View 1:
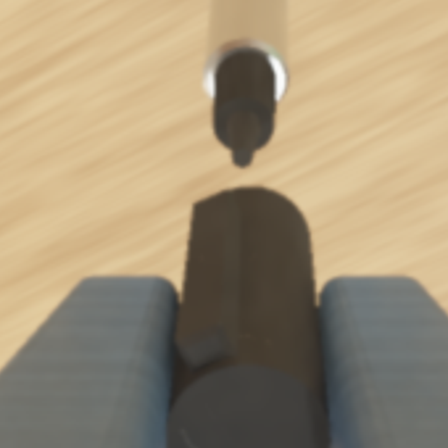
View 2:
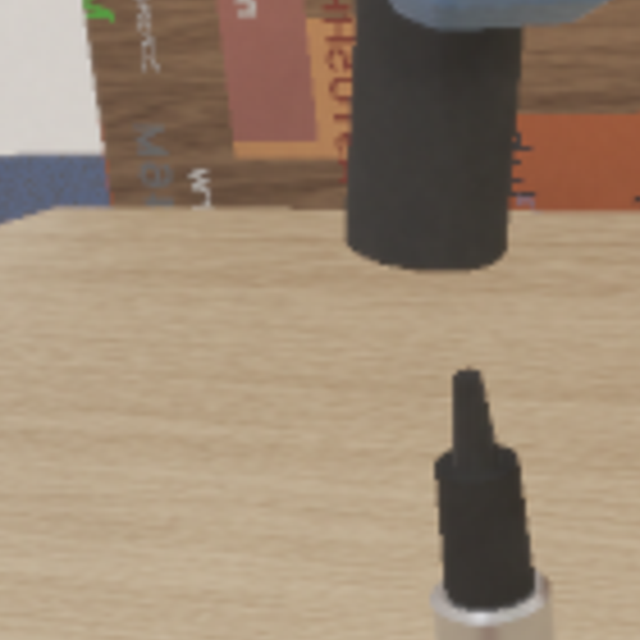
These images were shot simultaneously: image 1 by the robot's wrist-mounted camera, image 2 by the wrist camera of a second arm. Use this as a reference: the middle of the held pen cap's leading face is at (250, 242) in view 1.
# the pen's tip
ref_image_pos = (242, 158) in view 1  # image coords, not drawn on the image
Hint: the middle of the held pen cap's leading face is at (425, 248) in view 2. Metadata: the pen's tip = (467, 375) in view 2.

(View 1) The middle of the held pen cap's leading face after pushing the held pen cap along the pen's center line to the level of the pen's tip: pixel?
(252, 184)
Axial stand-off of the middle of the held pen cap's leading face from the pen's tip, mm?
10.2 mm
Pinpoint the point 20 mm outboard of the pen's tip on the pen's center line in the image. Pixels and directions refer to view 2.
(436, 86)
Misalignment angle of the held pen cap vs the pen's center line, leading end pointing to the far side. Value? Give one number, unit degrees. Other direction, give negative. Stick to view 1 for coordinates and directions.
11
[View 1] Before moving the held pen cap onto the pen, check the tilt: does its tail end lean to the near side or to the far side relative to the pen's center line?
Near side
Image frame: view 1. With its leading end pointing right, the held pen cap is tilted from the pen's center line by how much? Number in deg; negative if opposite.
0
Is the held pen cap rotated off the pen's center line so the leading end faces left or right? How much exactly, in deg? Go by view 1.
0 deg
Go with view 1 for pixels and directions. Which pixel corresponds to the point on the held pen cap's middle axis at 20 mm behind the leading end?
(249, 336)
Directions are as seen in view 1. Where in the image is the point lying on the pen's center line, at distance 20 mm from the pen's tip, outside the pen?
(237, 277)
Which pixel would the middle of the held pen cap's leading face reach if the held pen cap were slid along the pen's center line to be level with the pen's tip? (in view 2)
(441, 391)
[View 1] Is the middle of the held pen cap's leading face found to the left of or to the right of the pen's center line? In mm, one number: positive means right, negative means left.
1.0
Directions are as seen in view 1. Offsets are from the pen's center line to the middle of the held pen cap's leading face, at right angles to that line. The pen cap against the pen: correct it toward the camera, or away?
toward the camera
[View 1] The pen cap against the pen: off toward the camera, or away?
away
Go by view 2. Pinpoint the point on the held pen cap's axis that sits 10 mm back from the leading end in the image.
(435, 92)
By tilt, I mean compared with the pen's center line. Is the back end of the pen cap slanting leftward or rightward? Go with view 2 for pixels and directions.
It slants rightward.
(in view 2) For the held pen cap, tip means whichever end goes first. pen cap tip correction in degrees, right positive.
10
